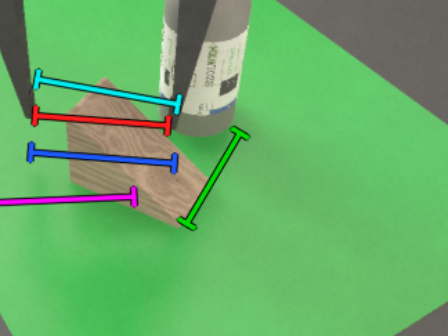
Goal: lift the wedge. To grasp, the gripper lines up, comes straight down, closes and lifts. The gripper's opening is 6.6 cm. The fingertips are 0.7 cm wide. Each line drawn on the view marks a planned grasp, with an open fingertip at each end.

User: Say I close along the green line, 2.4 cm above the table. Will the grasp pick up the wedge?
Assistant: No.
